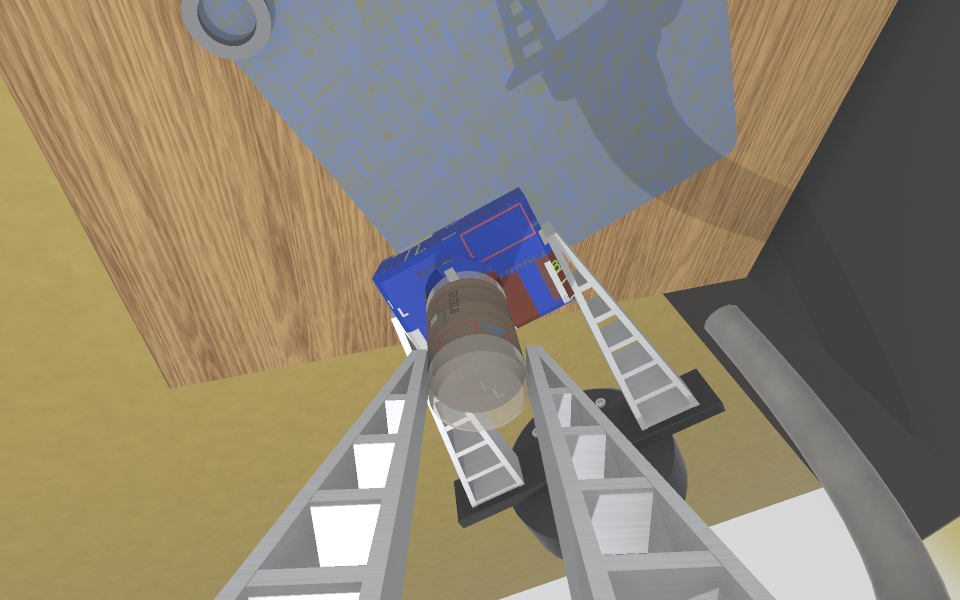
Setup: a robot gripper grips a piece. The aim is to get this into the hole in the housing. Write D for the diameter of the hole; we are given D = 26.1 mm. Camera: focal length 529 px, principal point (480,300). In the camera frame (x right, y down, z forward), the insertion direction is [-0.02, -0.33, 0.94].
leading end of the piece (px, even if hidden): (466,303)
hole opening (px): (464,296)
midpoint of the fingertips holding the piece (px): (477,365)
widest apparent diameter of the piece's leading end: 66 px
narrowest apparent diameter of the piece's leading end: 57 px
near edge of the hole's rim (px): (464,257)
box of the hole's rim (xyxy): [424, 257, 504, 332]
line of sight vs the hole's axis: 19°
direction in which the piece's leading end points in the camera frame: [-0.10, -0.49, 0.86]
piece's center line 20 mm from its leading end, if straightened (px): (466,328)
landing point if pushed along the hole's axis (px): (466,293)

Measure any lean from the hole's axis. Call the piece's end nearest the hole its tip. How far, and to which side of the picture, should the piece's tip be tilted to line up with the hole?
5° to the right

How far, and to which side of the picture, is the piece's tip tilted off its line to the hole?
5° to the left

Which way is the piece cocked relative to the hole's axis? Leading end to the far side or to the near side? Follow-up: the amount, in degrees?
near side, 10°

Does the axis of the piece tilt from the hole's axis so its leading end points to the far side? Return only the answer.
no

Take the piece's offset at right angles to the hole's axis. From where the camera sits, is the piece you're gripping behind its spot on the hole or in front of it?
In front
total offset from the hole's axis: 1.1 mm
